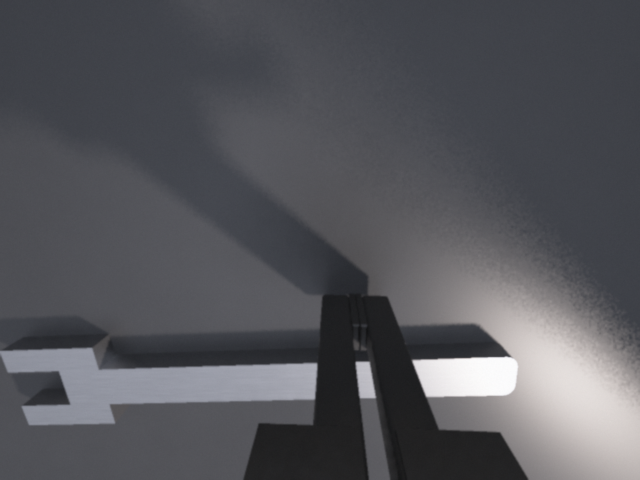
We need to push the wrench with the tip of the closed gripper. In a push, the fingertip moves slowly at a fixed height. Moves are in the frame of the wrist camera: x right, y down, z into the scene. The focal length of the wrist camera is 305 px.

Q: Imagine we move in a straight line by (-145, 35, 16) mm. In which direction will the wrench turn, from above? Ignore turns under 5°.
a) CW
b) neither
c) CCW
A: c

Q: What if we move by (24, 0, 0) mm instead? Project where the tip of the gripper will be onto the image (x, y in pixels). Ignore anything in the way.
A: (413, 304)

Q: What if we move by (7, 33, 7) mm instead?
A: (369, 377)
